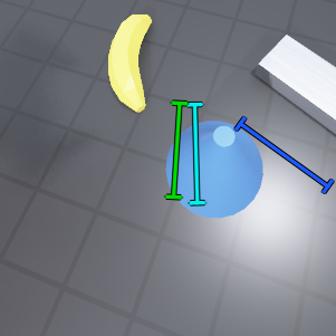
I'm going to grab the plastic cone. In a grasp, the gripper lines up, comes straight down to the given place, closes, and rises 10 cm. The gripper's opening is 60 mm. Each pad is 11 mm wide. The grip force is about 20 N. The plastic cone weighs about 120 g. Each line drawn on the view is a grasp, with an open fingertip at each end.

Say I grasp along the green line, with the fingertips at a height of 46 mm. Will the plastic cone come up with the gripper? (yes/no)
no
